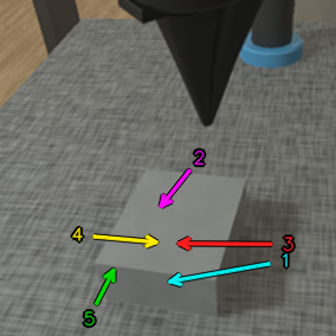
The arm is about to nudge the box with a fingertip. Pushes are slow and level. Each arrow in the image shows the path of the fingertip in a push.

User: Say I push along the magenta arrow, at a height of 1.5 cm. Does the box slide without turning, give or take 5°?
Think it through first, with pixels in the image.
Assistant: The push goes from (189, 170) to (161, 205).
In the image, it goes mostly down.
The center of mass is at (179, 237). Projected to the push's height, it's at (179, 243).
The push's line passes left of the center of mass.
Pushing down, left of the center of mass, turns it counterclockwise.
Answer: No.
